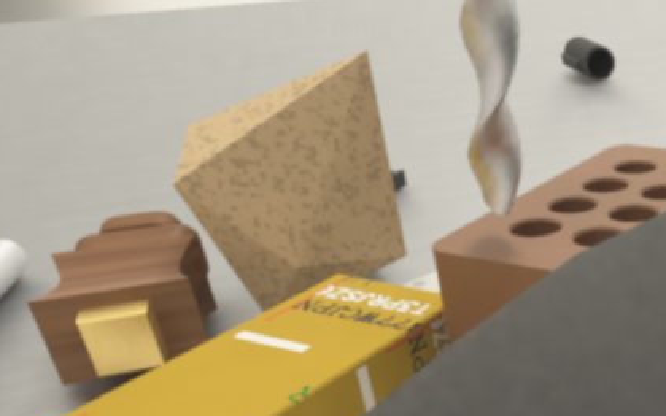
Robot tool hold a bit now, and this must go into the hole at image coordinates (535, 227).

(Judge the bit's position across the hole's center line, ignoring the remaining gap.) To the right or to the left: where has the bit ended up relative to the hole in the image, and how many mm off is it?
To the left, 8.3 mm
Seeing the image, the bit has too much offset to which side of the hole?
The left
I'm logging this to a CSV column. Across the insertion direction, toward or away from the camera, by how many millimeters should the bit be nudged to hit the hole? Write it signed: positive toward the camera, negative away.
-1.9
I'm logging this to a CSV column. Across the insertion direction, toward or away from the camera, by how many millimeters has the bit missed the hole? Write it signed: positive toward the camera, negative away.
1.9
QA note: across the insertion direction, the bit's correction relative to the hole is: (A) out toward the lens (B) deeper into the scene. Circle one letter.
B
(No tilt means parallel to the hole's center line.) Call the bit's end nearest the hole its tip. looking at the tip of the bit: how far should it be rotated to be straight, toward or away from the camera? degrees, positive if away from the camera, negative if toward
-17°
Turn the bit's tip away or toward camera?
toward
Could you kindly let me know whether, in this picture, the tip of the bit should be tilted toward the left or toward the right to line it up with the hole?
The tip should be tilted toward the right.
